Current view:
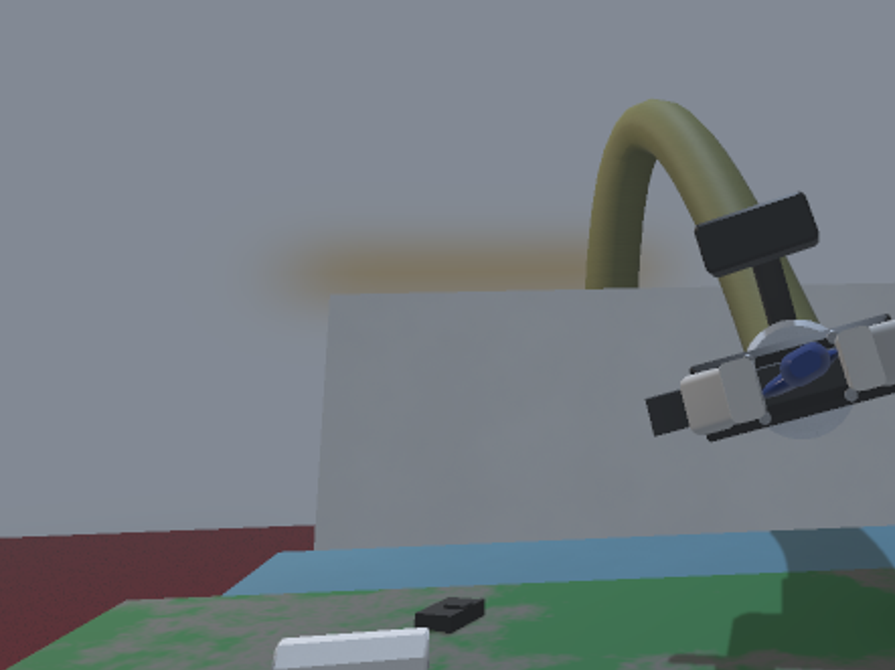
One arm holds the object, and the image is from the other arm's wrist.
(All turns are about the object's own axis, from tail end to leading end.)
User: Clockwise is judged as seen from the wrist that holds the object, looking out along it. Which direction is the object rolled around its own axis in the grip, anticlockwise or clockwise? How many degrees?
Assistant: 14° clockwise

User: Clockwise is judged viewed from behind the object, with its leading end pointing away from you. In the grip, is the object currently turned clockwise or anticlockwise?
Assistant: clockwise
